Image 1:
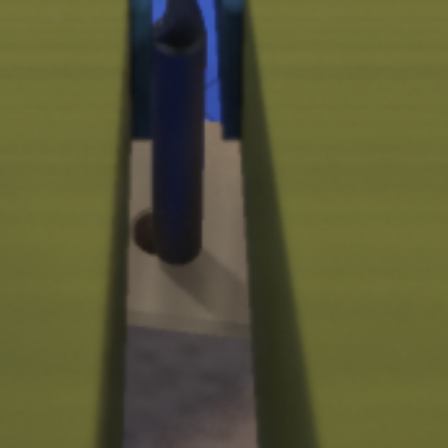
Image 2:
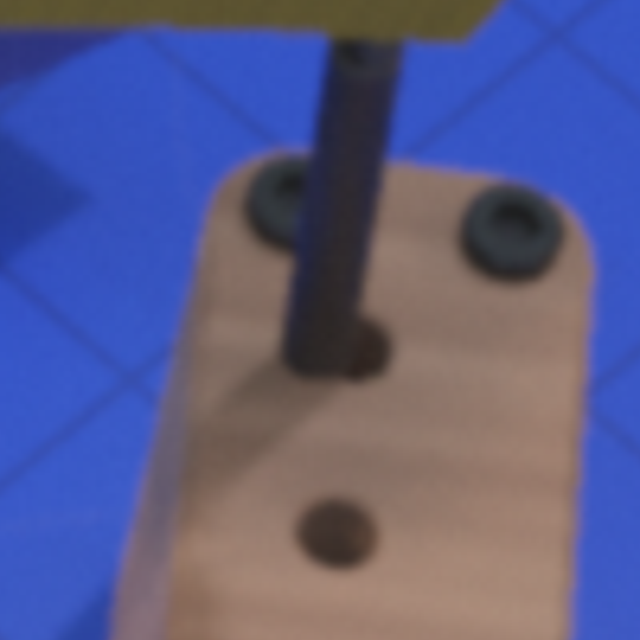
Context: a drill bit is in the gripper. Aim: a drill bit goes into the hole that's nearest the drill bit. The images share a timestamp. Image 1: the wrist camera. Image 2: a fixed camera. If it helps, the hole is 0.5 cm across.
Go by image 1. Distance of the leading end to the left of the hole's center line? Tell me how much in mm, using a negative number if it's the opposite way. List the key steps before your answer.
Leading end at (177, 246), hole at (159, 230)
Gap along the axis ≈ 1.2 mm
Pushed straight in, it lands at (176, 254)
Its miss has a component of 18.4 px right
Scale that way ≈ 10.61 px/mm
Offset = 18.4 / 10.61 = 1.7 mm
=> -1.7
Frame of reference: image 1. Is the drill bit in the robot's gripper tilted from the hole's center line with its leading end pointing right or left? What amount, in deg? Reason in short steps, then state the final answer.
Leading end at (177, 246)
30 mm back along its center line: (178, 36)
If it were straight, that would be at (188, 21)
The difference has a component of 9.1 px left
At about 12.29 px/mm, that's 9.1 / 12.29 = 0.7 mm
Its upper end leans asin(0.7 / 30) = 1° that way, so its leading end points right
=> 1° right
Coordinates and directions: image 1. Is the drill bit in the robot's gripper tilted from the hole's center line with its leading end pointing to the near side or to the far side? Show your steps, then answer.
If it were straight, the drill bit would be seen about 36° from end-on
It's seen about 33° from end-on
Its upper end leans 36 - 33 = 3° to the near side, so its leading end points to the far side
=> far side
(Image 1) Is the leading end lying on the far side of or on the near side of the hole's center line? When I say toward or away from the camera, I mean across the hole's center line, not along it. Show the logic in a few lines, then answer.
Image 1: leading end at (177, 246), hole at (159, 230)
Image 2: leading end at (315, 355), hole at (352, 346)
Let g be the gap along the axis, d the offset away from image 1's camera, and s the offset to the right in image 1
s ≈ 1.7 mm
In image 1 it looks -1.3 mm out along the axis: 0.59 g + 0.81 d - 0.01 s = -1.3
In image 2 it looks -2.0 mm across the axis (right is positive): 0.97 d + 0.24 s = -2.0
Solving: g = 1.2 mm, d = -2.5 mm
=> near side
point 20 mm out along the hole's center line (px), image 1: (164, 89)
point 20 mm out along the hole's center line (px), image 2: (405, 154)
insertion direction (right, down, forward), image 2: [-0.07, 0.47, 0.88]
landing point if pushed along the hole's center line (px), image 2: (312, 367)
